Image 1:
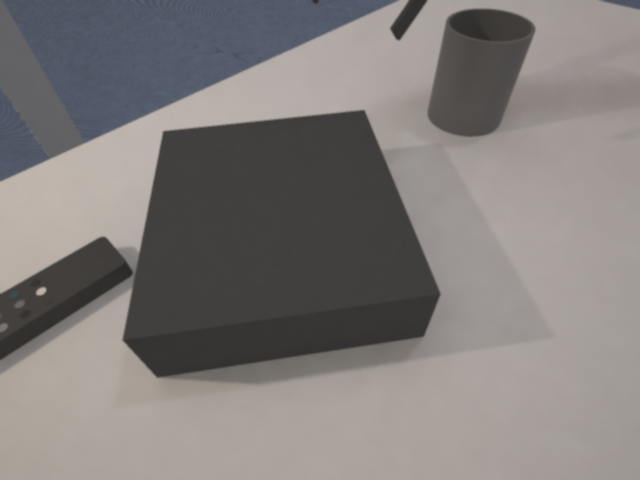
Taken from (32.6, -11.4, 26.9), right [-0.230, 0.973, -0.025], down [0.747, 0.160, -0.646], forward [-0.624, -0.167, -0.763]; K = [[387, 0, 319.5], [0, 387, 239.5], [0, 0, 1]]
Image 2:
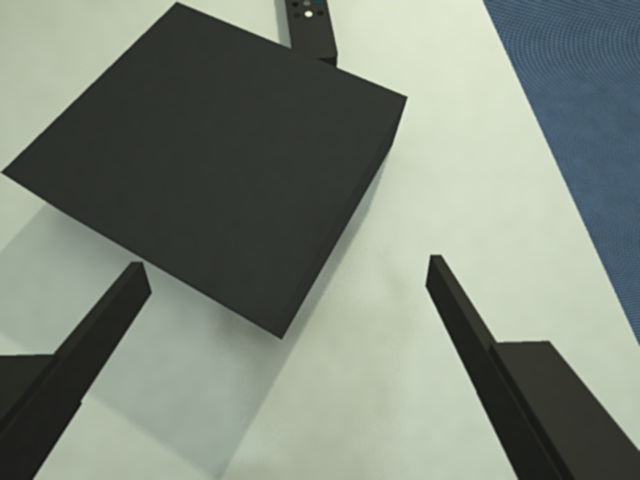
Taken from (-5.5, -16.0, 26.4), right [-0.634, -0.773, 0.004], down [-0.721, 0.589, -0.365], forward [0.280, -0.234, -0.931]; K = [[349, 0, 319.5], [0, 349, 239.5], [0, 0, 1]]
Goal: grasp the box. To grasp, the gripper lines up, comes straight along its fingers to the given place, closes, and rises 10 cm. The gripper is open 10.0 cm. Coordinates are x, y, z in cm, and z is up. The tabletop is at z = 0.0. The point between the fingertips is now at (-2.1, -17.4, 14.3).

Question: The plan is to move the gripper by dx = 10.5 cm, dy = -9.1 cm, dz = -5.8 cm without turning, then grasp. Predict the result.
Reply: The fingers miss it, and close on air.
